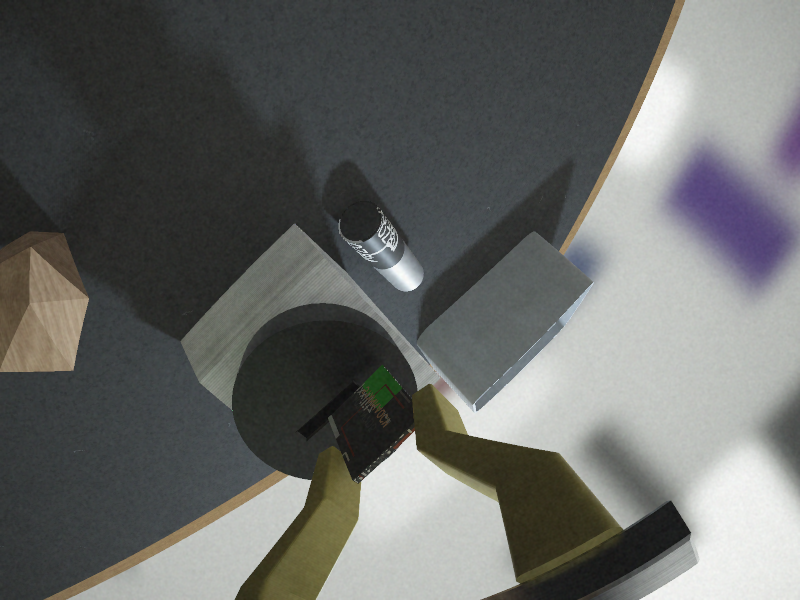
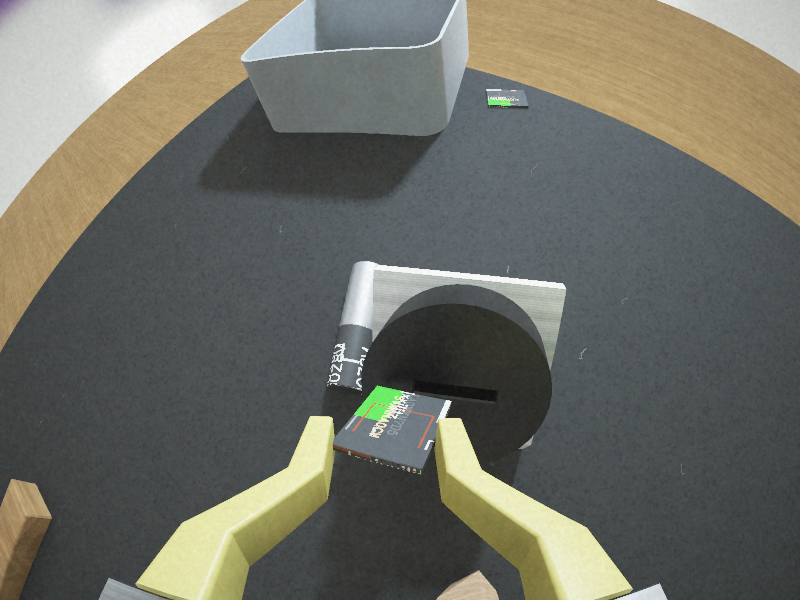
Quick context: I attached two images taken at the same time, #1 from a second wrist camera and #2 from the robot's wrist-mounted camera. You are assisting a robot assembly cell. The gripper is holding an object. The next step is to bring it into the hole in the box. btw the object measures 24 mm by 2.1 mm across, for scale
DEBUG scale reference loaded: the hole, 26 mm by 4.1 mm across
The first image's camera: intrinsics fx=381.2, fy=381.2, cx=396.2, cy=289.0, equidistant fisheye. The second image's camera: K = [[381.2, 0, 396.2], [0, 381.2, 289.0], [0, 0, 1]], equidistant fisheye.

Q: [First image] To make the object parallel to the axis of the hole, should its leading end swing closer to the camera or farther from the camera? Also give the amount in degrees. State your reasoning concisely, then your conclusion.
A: Leading end at [356, 393]
30 mm back along its center line: [387, 445]
If it were straight, that would be at [376, 451]
The difference has a component of 2.4 px closer to the camera
At about 3.16 px/mm, that's 2.4 / 3.16 = 0.8 mm
Its rear end leans asin(0.8 / 30) = 2° that way, so its leading end points farther from the camera
So: closer, 2 deg
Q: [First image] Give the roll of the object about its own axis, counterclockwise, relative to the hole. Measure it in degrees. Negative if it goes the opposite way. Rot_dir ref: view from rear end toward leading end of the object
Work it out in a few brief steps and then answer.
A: Across its leading end, its midline runs from [330, 419] to [384, 366]
Matched to the hole, that would run from [330, 419] to [384, 366]
So it's rolled about 0°
So: 0
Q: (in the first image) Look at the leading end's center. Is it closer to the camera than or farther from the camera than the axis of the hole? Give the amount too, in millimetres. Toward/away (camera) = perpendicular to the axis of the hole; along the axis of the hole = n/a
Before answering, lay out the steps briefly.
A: The first image: leading end at [356, 393], hole at [329, 412]
The second image: leading end at [413, 396], hole at [454, 392]
Let g be the gap along the axis, d the offset away from the first image's camera, and s the offset to the right in the first image
s ≈ 10.0 mm
In the first image it looks -4.4 mm out along the axis: 0.53 g + 0.85 d - 0.06 s = -4.4
In the second image it looks 3.6 mm out along the axis: 0.55 g - 0.73 d - 0.41 s = 3.6
Solving: g = 4.4 mm, d = -7.2 mm
So: closer, 7.2 mm
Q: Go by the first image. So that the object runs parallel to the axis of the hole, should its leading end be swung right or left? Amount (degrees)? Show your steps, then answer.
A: Leading end at [356, 393]
30 mm back along its center line: [387, 445]
If it were straight, that would be at [376, 451]
The difference has a component of 12.7 px right
At about 4.14 px/mm, that's 12.7 / 4.14 = 3.1 mm
Its rear end leans asin(3.1 / 30) = 6° that way, so its leading end points left
So: right, 6 deg
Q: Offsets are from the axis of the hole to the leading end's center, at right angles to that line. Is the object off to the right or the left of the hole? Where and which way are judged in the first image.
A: It's off to the right.
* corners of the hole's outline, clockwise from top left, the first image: [297, 432], [353, 383], [362, 390], [306, 439]
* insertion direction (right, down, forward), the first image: [-0.24, -0.23, 0.94]
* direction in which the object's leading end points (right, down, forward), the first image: [-0.34, -0.18, 0.92]
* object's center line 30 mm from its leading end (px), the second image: [377, 454]
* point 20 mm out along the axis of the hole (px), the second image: [446, 431]
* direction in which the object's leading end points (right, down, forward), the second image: [0.33, -0.25, 0.91]
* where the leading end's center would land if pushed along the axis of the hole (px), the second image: [416, 388]
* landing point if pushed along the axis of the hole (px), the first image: [354, 387]
